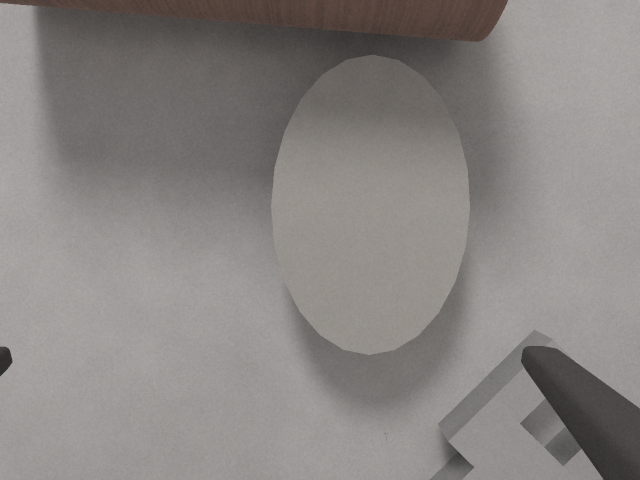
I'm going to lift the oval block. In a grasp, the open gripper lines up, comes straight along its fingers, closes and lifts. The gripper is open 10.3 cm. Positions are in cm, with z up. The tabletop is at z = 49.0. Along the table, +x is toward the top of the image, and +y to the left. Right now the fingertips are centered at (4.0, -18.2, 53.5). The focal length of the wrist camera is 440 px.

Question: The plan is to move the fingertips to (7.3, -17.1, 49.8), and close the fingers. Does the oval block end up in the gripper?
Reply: No.
